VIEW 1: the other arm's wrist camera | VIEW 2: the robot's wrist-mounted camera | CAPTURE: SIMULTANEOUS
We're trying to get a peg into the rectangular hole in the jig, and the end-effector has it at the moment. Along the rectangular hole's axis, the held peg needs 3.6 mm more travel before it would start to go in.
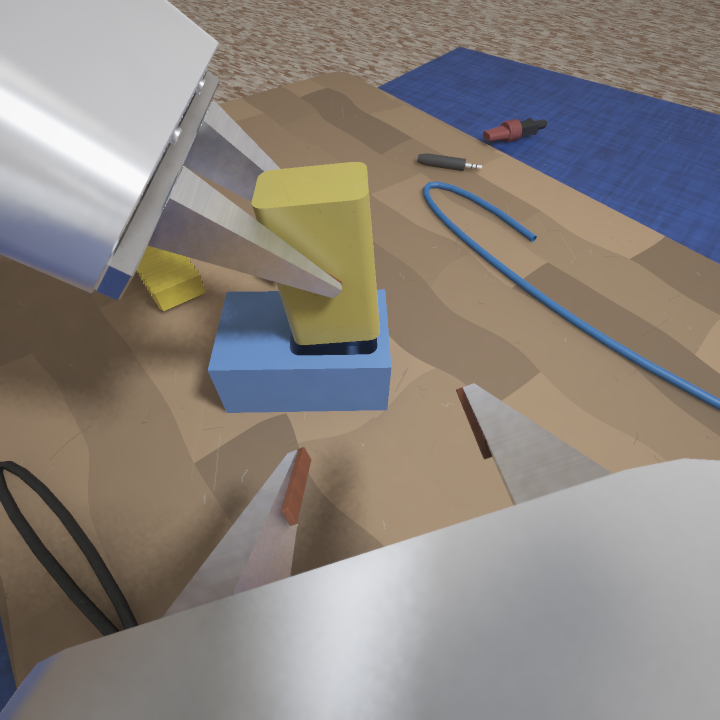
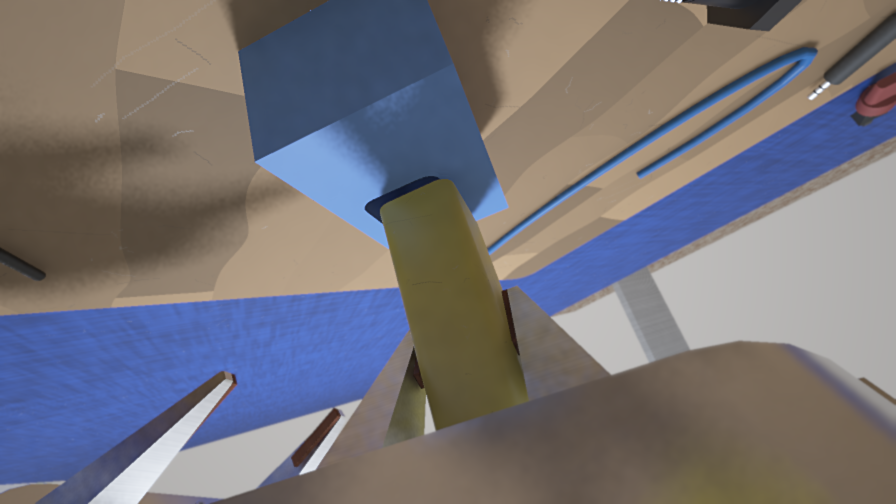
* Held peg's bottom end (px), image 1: (336, 322)
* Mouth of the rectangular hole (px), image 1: (333, 333)
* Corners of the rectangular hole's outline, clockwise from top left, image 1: (292, 314), (375, 312), (377, 354), (288, 355)
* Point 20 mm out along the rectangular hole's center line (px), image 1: (331, 302)
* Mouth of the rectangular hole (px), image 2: (419, 212)
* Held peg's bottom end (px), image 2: (433, 219)
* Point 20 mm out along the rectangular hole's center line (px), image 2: (435, 264)
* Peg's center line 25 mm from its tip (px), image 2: (453, 283)
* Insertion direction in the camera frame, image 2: [-0.29, -0.89, 0.35]
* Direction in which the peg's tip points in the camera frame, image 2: [-0.28, -0.86, 0.43]
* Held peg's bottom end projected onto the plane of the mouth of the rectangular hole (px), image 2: (430, 210)
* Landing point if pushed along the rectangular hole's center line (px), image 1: (337, 327)
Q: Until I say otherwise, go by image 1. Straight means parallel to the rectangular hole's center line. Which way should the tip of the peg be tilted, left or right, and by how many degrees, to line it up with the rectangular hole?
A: Left, 5 degrees
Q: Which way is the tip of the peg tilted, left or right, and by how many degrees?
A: Right, 5 degrees
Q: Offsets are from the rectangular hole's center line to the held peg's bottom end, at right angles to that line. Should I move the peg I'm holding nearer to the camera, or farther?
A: I should move it nearer.
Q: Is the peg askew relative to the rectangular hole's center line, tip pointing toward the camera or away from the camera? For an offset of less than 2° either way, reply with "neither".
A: neither
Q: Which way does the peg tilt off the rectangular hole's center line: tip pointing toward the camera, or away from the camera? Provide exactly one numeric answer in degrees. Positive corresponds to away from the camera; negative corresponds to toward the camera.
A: -1
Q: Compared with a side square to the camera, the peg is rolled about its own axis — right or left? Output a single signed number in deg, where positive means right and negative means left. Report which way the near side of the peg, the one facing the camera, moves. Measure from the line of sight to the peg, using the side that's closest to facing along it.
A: -8
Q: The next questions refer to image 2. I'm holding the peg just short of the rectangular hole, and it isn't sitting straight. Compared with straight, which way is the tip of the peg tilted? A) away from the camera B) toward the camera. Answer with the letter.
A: A
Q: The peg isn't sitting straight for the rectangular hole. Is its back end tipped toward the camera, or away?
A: Toward
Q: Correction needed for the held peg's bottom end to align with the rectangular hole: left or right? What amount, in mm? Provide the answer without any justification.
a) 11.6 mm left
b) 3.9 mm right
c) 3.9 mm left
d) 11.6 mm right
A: c
